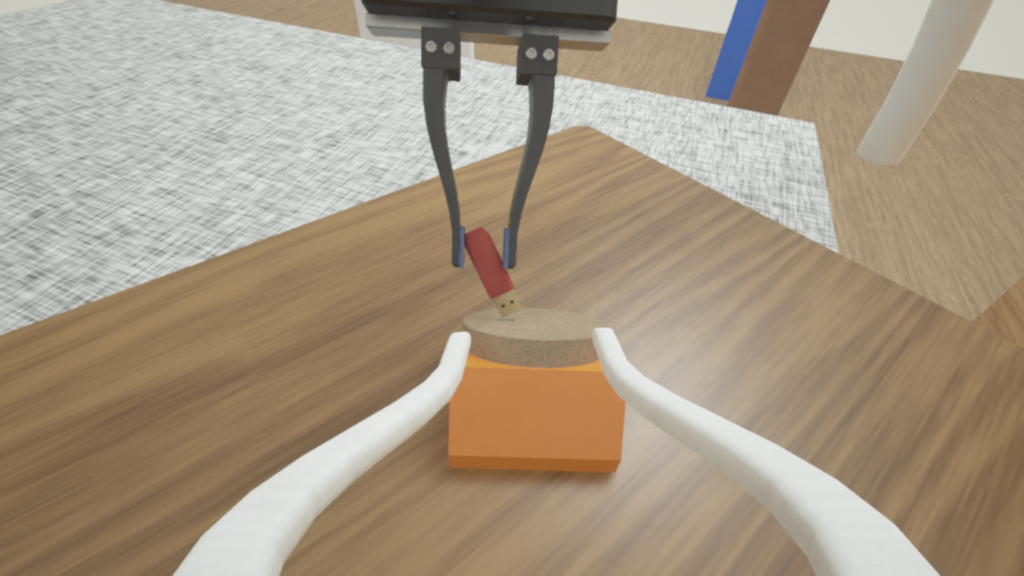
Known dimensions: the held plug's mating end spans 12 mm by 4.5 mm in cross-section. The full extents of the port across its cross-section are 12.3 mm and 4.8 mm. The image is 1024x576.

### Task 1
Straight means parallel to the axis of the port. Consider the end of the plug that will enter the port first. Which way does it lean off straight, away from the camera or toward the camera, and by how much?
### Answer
Away from the camera, 5°
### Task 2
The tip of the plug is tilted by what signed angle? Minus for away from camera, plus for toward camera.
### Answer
-5°
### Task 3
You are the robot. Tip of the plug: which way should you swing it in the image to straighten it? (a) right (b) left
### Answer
b
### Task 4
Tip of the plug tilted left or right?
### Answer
Right
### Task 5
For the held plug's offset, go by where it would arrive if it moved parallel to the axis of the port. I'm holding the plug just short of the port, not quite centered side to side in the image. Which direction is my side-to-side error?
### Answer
Rightward.
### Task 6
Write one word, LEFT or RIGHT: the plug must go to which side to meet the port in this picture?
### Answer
LEFT
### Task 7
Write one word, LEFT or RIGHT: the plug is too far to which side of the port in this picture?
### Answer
RIGHT
